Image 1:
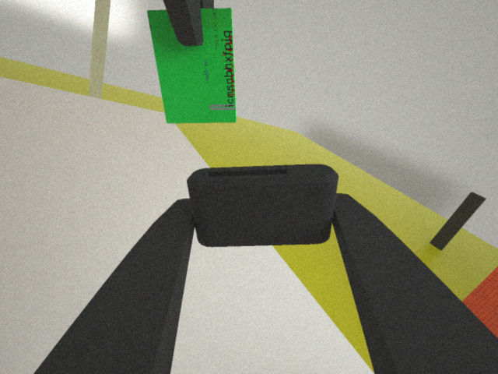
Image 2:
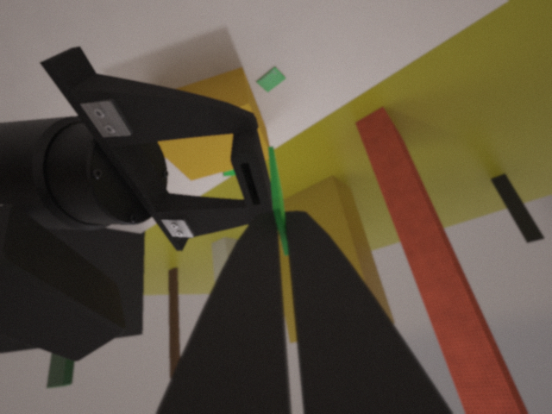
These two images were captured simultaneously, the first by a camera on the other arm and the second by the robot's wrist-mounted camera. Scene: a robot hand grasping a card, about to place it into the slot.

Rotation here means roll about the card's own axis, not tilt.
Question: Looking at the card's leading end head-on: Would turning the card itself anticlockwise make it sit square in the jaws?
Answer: Yes
